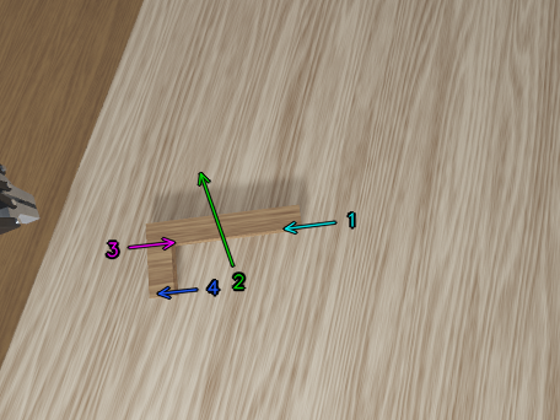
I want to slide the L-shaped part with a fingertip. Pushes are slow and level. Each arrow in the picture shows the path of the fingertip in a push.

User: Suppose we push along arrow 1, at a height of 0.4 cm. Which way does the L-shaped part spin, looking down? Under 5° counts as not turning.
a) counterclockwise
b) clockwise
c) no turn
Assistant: c
